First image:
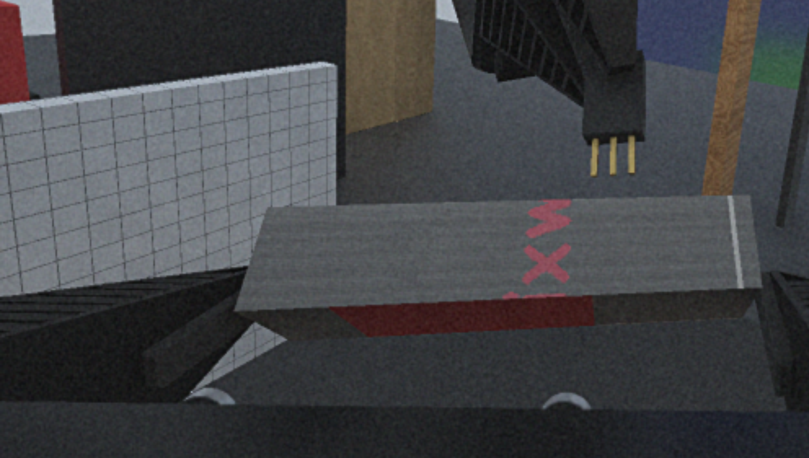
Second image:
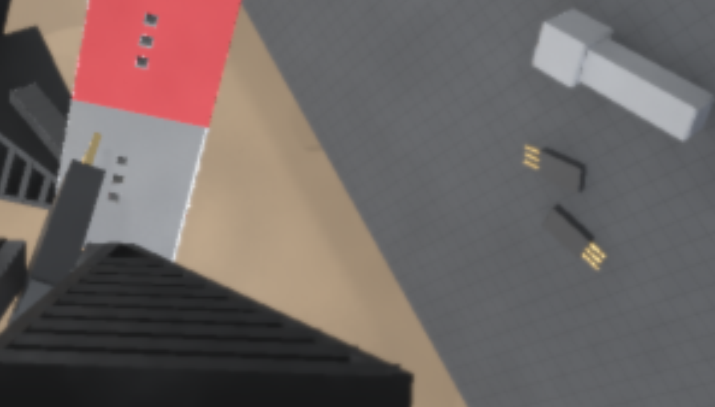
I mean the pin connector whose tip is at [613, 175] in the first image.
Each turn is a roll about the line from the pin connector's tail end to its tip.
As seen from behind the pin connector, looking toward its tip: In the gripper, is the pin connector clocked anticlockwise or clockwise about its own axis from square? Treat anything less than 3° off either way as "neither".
Clockwise
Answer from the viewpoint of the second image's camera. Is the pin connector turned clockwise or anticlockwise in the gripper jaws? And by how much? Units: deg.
Clockwise, 23°
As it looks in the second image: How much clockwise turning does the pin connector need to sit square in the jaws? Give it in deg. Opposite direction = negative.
-23
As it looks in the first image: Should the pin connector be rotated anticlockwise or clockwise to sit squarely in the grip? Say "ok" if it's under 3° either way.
Clockwise
